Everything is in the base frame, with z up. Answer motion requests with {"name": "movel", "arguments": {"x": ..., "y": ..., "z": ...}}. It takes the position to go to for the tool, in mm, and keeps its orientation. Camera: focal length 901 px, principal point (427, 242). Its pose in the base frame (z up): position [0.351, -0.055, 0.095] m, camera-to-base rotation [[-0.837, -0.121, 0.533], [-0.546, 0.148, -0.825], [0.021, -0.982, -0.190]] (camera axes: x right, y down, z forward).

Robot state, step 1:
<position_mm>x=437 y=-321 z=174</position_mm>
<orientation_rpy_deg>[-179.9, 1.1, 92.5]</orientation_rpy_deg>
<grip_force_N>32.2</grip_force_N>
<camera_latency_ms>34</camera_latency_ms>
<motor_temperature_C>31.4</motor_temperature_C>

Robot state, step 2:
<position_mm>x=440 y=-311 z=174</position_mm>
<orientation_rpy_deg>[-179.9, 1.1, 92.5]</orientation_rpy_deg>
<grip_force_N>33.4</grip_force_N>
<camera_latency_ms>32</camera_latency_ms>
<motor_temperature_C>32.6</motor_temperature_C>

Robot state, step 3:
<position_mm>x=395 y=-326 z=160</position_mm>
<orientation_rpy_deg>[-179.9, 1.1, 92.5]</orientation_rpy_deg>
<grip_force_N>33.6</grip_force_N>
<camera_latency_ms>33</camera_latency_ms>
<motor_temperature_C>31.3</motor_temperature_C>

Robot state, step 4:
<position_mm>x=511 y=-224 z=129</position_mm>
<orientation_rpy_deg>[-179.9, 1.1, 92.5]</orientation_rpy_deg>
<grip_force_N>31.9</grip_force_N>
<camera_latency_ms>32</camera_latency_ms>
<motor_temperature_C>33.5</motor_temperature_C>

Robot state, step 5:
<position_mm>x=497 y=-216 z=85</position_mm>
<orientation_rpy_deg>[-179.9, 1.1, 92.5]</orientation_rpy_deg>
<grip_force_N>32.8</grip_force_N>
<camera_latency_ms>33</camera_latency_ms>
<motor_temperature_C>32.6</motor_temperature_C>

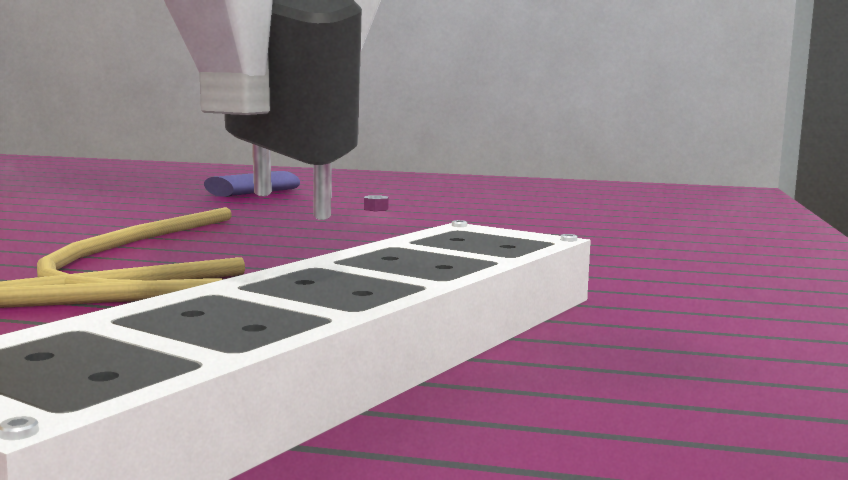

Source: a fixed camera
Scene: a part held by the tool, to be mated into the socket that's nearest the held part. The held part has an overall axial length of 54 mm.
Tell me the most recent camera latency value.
33 ms
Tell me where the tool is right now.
x=497 y=-216 z=85
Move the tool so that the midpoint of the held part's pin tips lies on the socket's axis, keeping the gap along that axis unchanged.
{"name": "movel", "arguments": {"x": 488, "y": -221, "z": 85}}
